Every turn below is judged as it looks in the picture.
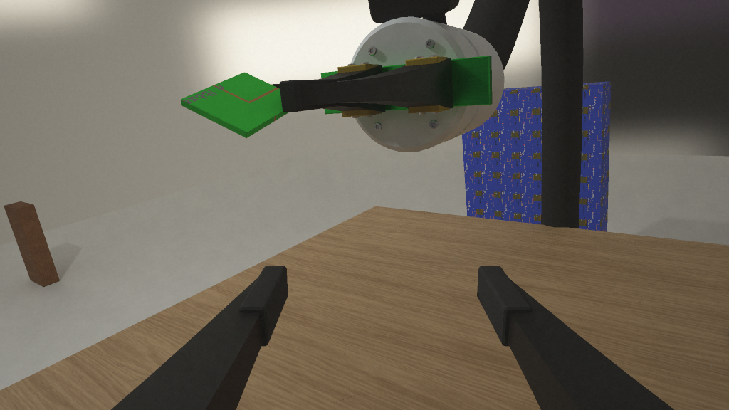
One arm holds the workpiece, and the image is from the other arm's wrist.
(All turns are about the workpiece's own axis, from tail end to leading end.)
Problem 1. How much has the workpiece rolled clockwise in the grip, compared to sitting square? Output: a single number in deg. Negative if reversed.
28.1
